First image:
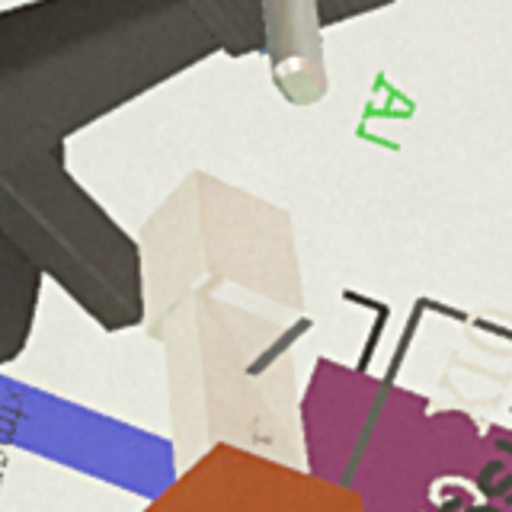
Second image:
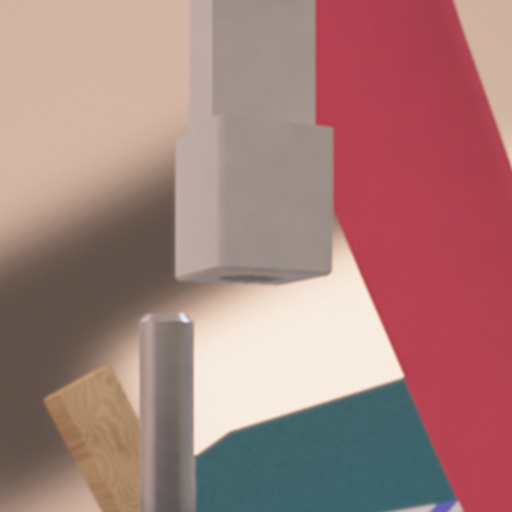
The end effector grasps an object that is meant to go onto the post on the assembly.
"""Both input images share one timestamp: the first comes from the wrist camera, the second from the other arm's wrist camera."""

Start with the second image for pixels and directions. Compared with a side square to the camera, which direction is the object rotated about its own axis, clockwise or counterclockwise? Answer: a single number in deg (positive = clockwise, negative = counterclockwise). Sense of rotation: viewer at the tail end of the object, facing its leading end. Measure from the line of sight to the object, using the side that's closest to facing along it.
-29

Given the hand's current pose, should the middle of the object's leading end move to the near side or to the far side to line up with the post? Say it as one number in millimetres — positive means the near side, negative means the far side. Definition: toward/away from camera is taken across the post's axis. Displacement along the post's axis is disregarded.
-12.3

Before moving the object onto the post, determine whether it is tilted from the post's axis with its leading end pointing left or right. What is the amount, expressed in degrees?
0 degrees

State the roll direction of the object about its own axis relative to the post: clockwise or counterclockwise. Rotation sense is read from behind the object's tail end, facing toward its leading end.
Counterclockwise

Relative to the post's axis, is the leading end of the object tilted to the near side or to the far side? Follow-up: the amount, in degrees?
Near side, 1 degree

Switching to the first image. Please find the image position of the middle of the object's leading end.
(214,220)

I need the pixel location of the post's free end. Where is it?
(300,88)

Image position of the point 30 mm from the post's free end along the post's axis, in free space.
(341,373)

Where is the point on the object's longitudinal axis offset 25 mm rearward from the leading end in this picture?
(240,452)

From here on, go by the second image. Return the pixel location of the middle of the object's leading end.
(252,278)

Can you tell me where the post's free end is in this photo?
(166,314)

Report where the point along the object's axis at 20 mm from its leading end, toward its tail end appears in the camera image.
(252,38)

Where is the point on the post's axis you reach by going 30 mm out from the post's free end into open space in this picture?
(165,3)

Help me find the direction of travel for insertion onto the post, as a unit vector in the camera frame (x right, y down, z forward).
[0.00, 1.00, 0.02]

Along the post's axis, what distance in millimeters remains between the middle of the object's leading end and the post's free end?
2.3 mm

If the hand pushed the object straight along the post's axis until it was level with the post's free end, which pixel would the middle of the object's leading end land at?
(252,305)

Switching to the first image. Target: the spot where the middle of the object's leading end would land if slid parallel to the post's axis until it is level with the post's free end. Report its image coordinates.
(212,202)
